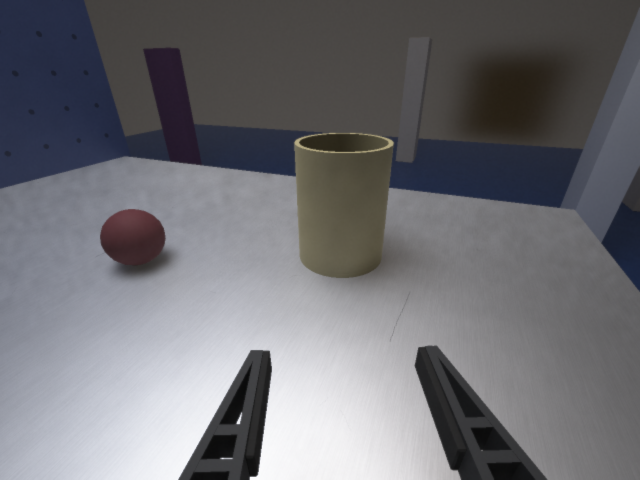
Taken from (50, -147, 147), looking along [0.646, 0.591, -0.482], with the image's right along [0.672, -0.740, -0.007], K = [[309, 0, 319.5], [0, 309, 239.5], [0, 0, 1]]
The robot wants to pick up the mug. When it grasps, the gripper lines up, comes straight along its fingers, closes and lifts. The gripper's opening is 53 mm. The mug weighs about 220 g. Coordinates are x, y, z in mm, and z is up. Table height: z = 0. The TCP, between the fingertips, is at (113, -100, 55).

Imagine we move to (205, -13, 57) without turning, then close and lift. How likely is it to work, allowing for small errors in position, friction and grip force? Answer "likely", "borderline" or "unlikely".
unlikely

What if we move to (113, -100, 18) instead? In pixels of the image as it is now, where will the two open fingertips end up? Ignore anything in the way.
(278, 419) and (403, 416)

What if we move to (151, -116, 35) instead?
(362, 357) and (481, 354)

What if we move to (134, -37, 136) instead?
(192, 100) and (324, 99)

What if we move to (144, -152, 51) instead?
(442, 396) and (598, 391)
